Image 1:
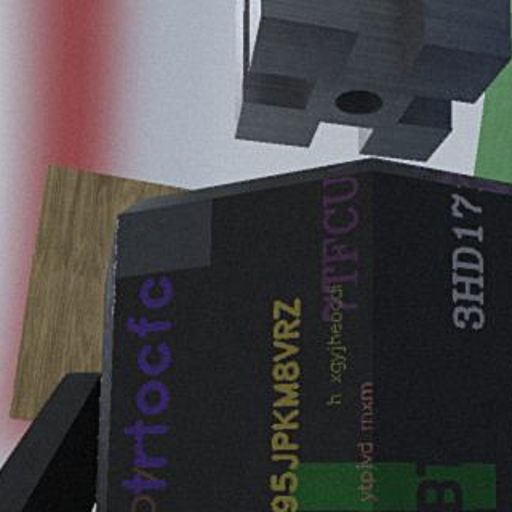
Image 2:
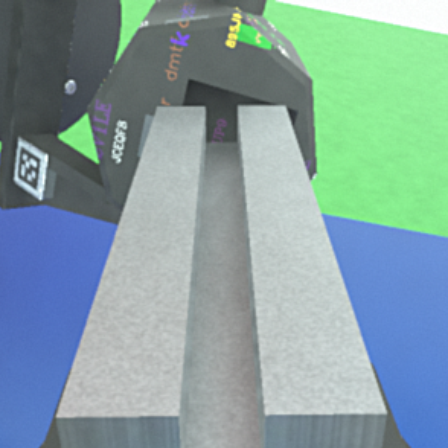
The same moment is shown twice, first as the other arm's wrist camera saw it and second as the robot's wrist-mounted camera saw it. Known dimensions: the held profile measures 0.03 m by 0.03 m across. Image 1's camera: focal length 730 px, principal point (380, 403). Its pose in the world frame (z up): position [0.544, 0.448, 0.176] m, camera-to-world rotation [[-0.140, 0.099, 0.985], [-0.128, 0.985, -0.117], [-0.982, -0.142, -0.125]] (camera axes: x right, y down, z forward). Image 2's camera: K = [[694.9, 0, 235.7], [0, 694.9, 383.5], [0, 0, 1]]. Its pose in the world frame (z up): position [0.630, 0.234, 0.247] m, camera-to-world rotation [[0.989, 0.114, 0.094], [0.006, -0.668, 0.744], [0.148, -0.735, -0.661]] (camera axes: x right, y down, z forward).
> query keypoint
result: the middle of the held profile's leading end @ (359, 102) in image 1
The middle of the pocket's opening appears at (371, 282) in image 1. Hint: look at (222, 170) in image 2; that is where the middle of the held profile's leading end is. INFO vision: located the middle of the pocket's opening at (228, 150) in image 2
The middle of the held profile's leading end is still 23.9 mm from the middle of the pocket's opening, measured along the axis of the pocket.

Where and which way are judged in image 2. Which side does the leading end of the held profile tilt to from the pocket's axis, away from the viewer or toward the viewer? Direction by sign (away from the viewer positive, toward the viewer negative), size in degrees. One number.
0

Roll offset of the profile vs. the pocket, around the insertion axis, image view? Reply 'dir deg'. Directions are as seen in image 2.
ccw 16

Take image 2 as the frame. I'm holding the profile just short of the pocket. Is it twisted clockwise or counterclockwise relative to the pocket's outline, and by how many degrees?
Counterclockwise, 16 degrees.

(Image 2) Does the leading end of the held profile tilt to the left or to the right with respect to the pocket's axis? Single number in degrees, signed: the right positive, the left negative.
0

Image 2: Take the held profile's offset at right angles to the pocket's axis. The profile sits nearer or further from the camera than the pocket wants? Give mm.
Nearer, 2.3 mm.

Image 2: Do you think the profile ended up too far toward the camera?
Yes

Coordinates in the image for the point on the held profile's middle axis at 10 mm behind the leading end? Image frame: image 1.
(358, 32)

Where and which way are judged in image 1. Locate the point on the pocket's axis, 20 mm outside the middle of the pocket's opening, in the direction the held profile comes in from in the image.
(371, 139)

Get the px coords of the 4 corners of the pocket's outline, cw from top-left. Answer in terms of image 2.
(188, 78), (298, 111), (265, 215), (163, 188)

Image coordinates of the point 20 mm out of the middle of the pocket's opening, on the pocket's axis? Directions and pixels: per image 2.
(230, 174)

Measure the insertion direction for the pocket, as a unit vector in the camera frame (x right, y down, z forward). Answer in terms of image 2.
[-0.02, -0.57, 0.82]

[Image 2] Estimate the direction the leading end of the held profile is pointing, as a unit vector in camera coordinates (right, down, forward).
[-0.02, -0.56, 0.83]

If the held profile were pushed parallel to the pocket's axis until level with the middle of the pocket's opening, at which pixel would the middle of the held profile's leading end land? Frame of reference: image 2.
(221, 142)

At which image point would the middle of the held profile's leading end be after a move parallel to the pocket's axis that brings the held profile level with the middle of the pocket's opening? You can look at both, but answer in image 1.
(358, 276)

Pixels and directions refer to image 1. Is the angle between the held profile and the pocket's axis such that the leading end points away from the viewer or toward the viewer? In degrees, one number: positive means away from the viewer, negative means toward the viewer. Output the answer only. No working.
0

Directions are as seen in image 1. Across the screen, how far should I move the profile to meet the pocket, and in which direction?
1.7 mm to the right

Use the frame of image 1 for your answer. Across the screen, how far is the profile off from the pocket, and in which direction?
1.7 mm to the left
